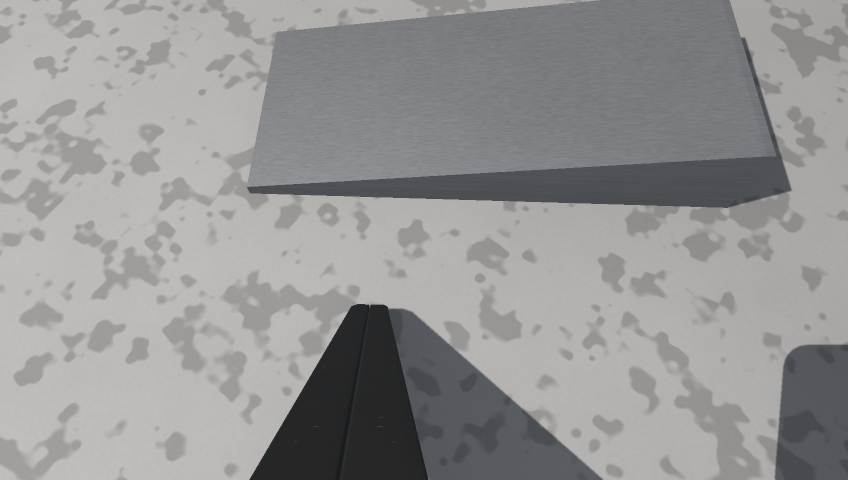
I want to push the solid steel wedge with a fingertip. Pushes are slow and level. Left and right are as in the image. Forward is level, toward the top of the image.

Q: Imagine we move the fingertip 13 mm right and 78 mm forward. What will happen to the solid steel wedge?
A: It slides, and turns clockwise by about 40° (seen from above).
